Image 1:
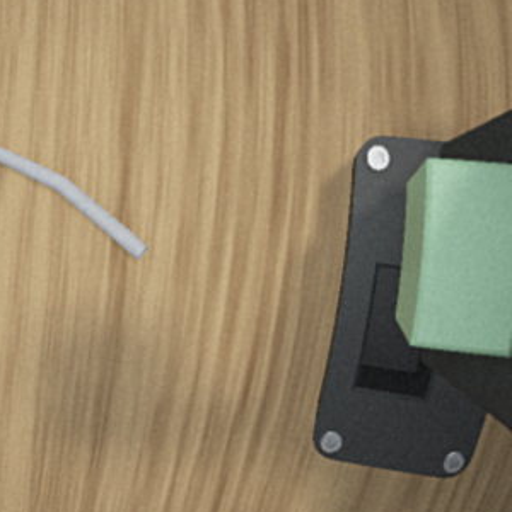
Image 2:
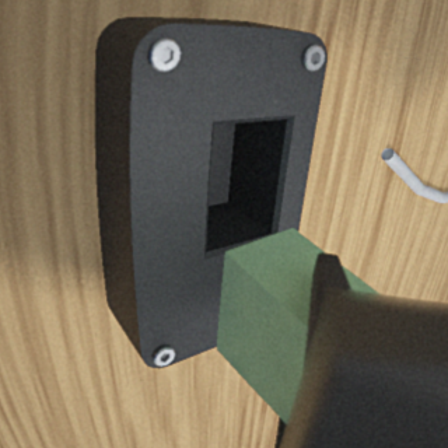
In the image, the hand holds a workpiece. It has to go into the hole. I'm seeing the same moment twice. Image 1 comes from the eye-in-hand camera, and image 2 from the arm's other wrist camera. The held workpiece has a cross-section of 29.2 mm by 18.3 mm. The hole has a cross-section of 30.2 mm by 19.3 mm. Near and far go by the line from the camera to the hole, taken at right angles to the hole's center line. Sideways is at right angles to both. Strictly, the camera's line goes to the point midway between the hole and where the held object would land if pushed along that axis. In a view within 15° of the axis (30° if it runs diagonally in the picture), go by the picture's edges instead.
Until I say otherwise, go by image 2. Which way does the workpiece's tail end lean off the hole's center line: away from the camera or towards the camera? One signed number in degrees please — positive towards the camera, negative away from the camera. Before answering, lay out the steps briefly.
Leading end at (250, 289)
10 mm back along its center line: (278, 315)
If it were straight, that would be at (277, 313)
The difference has a component of 2.5 px away from the camera
At about 2.63 px/mm, that's 2.5 / 2.63 = 1.0 mm
Its tail end leans asin(1.0 / 10) = 6° that way, so its leading end points towards the camera
Answer: -6
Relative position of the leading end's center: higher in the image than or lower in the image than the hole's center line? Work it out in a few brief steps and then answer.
Leading end at (250, 289), hole at (248, 187)
Gap along the axis ≈ 9.4 mm
Pushed straight in, it lands at (228, 268)
Its miss has a component of 76.4 px down in the image
Scale that way ≈ 4.29 px/mm
Offset = 76.4 / 4.29 = 17.8 mm
Answer: lower
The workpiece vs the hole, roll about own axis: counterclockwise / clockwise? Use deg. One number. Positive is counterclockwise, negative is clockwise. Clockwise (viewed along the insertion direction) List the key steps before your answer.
Across its leading end, its midline runs from (221, 302) to (278, 277)
Matched to the hole, that would run from (221, 301) to (278, 278)
So it's rolled about 2° counterclockwise
Answer: 2
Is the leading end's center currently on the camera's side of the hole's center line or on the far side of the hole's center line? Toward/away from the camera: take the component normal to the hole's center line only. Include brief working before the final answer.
Image 2: leading end at (250, 289), hole at (248, 187)
Image 1: leading end at (440, 253), hole at (405, 335)
Let g be the gap along the axis, d the offset away from image 2's camera, and s the offset downward in image 2
s ≈ 17.8 mm
In image 2 it looks 13.1 mm out along the axis: 0.68 g + 0.73 d - 0.09 s = 13.1
In image 1 it looks -11.0 mm out along the axis: 0.28 g - 0.95 d - 0.15 s = -11.0
Solving: g = 9.3 mm, d = 11.5 mm
Answer: far side
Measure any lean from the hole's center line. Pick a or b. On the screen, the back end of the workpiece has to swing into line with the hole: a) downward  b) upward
b
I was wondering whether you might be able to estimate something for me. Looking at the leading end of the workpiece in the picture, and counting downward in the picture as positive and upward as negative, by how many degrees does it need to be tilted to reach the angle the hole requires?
+2°
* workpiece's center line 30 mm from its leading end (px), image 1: (465, 256)
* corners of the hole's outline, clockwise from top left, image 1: (379, 267), (451, 277), (425, 399), (356, 388)
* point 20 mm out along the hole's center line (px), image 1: (415, 358)
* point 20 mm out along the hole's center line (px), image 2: (306, 226)
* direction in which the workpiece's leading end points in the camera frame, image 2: [-0.68, -0.51, 0.53]
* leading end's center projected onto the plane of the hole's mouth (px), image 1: (433, 249)
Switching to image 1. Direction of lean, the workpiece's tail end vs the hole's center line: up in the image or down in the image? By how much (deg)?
up, 5°
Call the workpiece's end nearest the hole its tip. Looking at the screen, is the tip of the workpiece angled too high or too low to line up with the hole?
Too low
